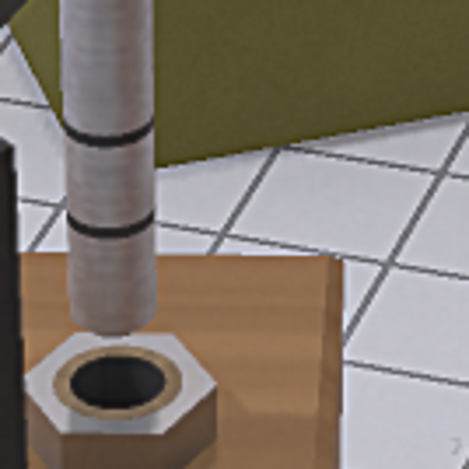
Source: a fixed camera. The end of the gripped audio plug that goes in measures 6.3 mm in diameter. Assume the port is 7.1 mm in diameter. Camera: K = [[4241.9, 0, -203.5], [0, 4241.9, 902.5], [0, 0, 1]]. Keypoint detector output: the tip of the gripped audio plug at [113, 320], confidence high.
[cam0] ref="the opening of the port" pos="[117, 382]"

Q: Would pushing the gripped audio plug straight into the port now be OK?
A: Yes. It's lined up and straight, so push it straight in.
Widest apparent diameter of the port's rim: 96 px
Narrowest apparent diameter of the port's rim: 55 px
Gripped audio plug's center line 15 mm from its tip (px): [109, 142]
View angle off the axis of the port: 55°
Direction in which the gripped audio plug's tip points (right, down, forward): [0.07, 0.74, 0.67]
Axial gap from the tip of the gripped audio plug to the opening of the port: 5 mm
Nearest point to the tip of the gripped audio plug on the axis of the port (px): [116, 320]
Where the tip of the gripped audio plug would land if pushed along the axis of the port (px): [115, 382]
